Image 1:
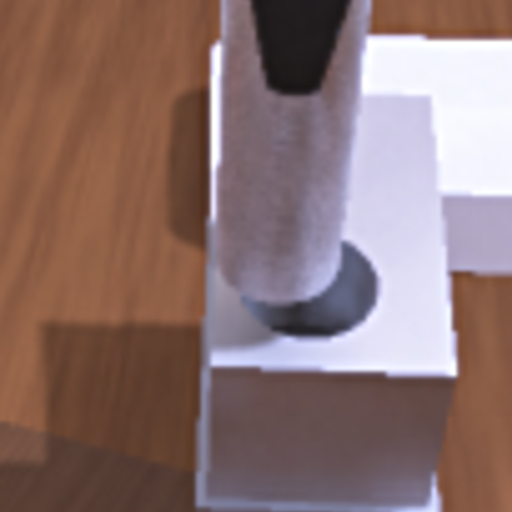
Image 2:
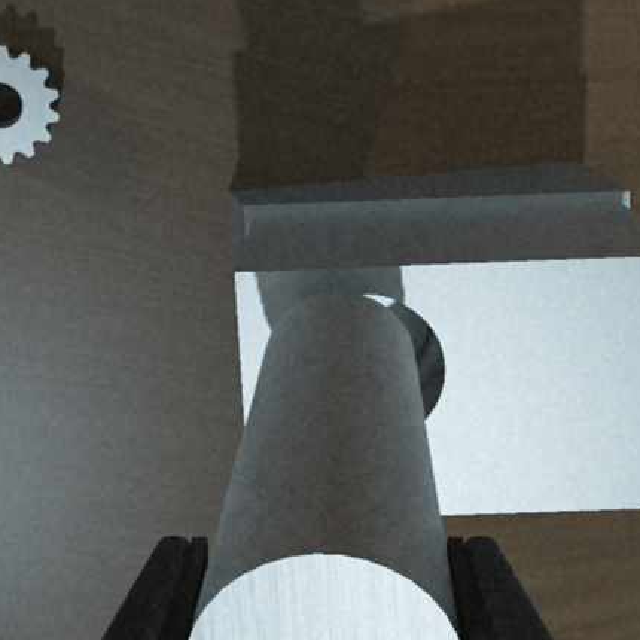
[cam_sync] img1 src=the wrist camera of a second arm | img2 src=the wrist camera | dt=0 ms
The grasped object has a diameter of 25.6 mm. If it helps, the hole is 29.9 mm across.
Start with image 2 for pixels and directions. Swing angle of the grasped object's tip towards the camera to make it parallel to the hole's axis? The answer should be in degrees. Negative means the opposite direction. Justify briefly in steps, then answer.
Tip at [339, 363]
50 mm back along its center line: [332, 508]
If it were straight, that would be at [344, 509]
The difference has a component of 1.1 px nearer to the camera
At about 7.49 px/mm, that's 1.1 / 7.49 = 0.1 mm
Its back end leans asin(0.1 / 50) = 0° that way
Answer: 0
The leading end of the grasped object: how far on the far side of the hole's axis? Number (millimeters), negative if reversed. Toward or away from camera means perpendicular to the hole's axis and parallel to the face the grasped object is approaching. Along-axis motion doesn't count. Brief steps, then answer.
Image 2: tip at [339, 363], hole at [364, 372]
Image 1: tip at [277, 253], hole at [308, 283]
Let g be the gap along the axis, d the offset away from image 2's camera, and s the offset to the right in image 2
s ≈ -4.3 mm
In image 2 it looks -1.9 mm out along the axis: 0.36 g + 0.93 d + 0.03 s = -1.9
In image 1 it looks 5.3 mm out along the axis: 0.65 g + 0.09 d + 0.76 s = 5.3
Solving: g = 14.2 mm, d = -7.4 mm
Answer: -7.4
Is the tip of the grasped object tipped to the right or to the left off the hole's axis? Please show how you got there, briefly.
Tip at [339, 363]
50 mm back along its center line: [332, 508]
If it were straight, that would be at [344, 509]
The difference has a component of 11.9 px to the left
At about 8.28 px/mm, that's 11.9 / 8.28 = 1.4 mm
Its back end leans asin(1.4 / 50) = 2° that way, so its tip points to the right
Answer: Right
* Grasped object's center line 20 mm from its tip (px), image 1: [282, 188]
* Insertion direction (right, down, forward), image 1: [-0.02, 0.69, 0.72]
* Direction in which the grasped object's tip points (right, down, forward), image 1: [-0.01, 0.67, 0.74]
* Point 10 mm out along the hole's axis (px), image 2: [366, 393]
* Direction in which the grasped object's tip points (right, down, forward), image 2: [0.03, -0.26, 0.97]
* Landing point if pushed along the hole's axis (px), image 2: [338, 336]
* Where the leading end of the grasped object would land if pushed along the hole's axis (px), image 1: [274, 298]
